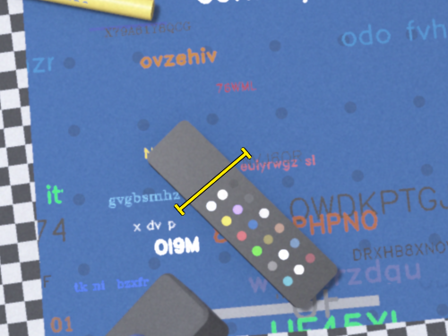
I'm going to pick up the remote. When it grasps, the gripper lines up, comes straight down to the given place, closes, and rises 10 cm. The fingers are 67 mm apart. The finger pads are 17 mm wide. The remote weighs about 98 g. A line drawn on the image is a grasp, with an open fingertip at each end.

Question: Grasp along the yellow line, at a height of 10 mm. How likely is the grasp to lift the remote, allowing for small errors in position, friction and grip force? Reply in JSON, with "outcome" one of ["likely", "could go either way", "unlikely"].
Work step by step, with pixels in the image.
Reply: Open fingertips: (179, 209) and (246, 153)
Way in: clear.
The fingers overlap it by 7 mm from their tips.
Width at the pads: 44 mm
Once gripped, the pads press on it head-on.
Weight: about 98 g
Center of mass: (241, 214), 33 mm horizontally from the middle of where it's gripped
The pads can hold that.
Answer: {"outcome": "likely"}
